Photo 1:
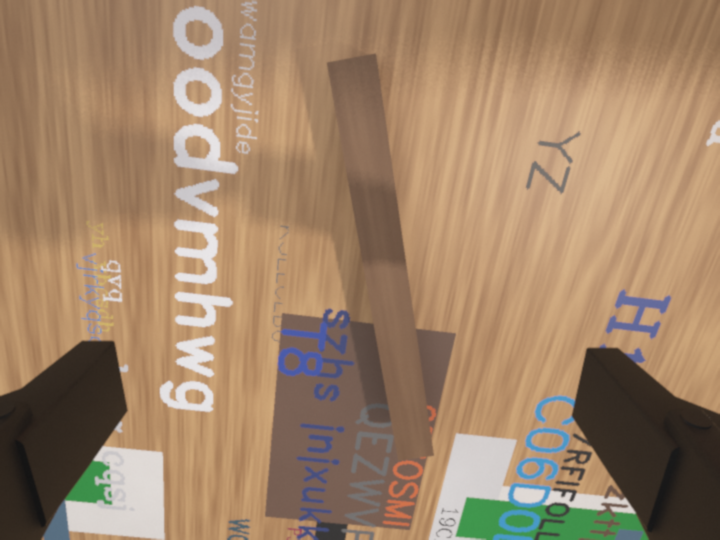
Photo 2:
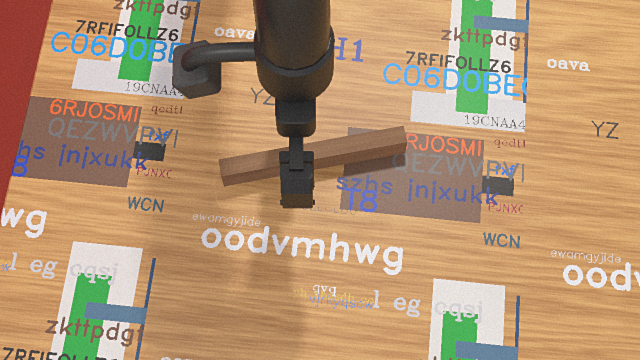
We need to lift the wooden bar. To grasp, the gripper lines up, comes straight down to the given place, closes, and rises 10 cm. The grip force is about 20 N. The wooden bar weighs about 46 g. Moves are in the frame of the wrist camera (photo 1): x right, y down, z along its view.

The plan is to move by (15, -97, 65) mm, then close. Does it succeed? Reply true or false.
true

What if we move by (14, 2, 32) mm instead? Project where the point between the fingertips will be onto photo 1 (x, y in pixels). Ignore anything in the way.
(399, 361)

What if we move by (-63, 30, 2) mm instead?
(85, 503)

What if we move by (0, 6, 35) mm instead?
(353, 372)

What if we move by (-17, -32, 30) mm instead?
(296, 250)

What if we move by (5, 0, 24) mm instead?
(371, 361)

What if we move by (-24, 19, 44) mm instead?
(279, 408)
